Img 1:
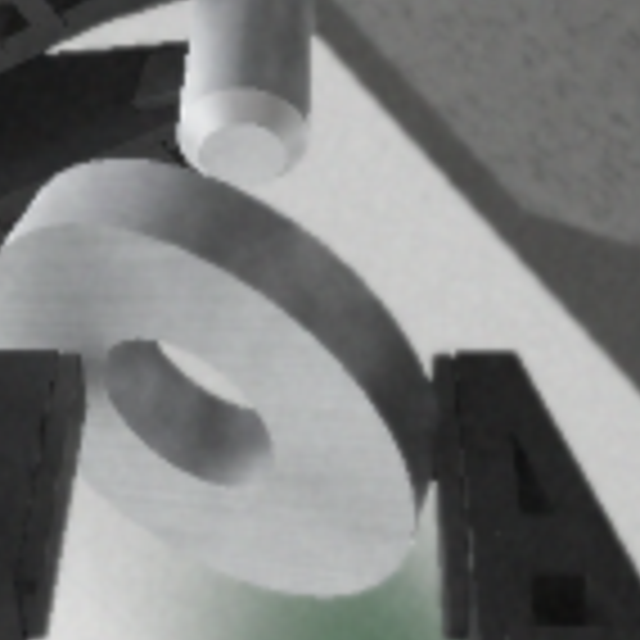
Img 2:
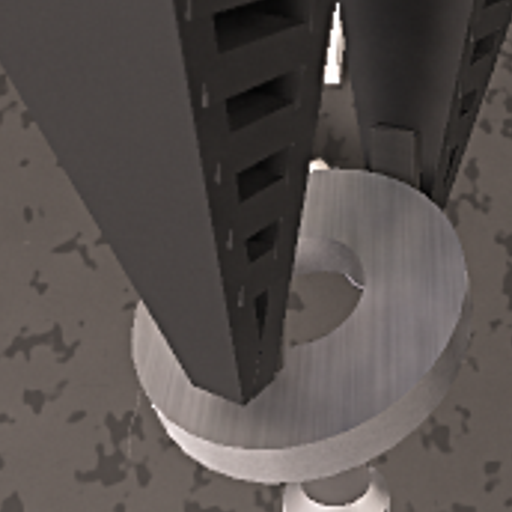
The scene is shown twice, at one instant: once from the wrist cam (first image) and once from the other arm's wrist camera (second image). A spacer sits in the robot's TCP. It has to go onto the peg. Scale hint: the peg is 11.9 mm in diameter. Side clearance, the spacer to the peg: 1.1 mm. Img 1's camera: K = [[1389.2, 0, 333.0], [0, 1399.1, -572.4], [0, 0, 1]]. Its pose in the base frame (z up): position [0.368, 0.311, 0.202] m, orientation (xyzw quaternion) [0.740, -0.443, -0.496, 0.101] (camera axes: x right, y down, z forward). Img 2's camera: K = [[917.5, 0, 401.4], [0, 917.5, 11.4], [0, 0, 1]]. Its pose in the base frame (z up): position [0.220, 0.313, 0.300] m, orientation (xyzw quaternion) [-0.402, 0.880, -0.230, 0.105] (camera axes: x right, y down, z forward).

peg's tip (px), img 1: [242, 156]
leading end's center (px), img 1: [223, 339]
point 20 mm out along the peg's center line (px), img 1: [223, 384]
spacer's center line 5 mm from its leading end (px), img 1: [191, 402]
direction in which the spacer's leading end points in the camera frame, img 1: [0.39, -0.37, 0.84]
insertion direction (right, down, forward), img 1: [0.01, -0.38, 0.92]
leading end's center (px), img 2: [311, 323]
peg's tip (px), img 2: [336, 479]
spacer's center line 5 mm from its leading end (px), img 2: [300, 293]
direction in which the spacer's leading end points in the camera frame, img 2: [0.17, 0.82, 0.55]
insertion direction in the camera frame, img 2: [-0.01, 0.97, 0.24]
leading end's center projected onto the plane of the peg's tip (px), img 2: [313, 470]
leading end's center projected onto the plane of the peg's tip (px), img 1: [240, 131]
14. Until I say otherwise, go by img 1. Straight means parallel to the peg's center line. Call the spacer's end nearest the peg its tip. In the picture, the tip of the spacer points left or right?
right
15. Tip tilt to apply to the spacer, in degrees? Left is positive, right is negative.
+22°
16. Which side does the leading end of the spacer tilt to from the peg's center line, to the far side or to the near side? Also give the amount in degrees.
near side, 3°
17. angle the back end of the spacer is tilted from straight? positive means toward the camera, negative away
-3°
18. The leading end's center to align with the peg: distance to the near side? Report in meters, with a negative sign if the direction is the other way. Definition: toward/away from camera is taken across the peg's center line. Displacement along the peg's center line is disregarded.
-0.0031
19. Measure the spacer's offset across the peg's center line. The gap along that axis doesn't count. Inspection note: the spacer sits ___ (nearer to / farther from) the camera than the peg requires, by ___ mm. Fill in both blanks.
Nearer to, 3.1 mm
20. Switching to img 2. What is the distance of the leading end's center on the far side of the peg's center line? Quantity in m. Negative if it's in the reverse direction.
0.0017
